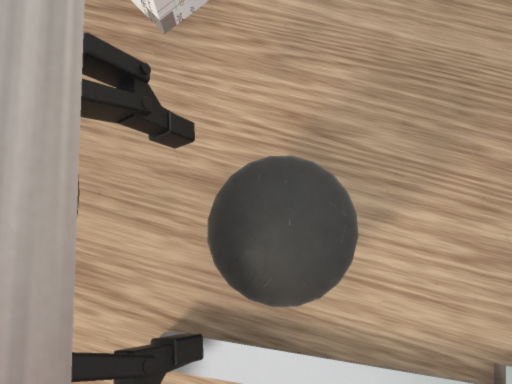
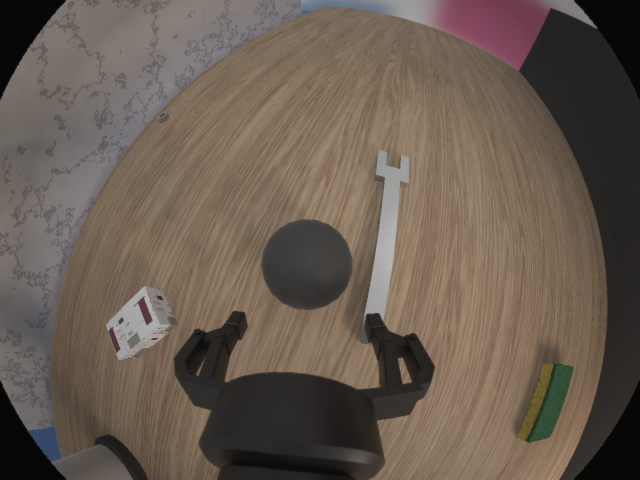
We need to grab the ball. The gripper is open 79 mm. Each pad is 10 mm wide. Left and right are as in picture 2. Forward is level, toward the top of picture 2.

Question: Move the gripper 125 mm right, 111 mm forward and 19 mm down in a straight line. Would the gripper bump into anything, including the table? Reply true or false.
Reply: true
